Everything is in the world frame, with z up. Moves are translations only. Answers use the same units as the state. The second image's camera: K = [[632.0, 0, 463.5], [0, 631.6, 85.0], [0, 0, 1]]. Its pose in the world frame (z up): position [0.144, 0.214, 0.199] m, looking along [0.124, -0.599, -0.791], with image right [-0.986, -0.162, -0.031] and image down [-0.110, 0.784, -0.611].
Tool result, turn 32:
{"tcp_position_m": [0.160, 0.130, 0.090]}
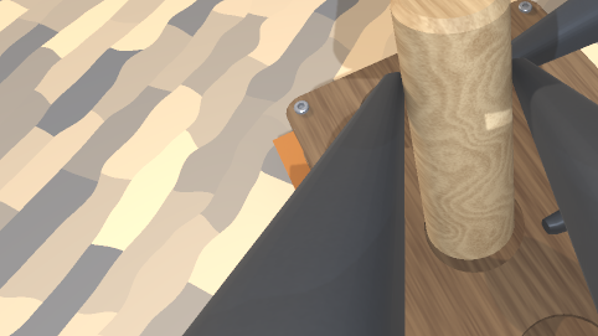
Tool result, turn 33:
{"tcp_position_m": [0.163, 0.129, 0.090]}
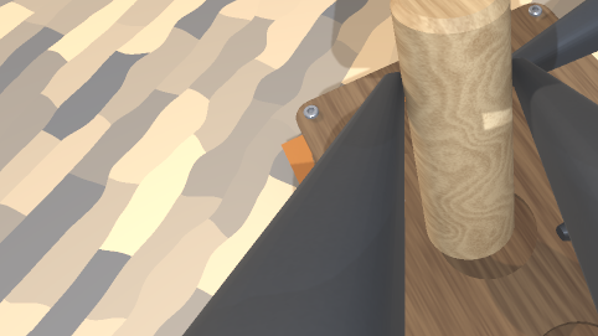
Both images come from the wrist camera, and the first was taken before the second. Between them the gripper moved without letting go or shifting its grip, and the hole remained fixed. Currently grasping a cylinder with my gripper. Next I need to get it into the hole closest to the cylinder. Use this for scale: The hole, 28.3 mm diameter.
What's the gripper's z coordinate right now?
0.090
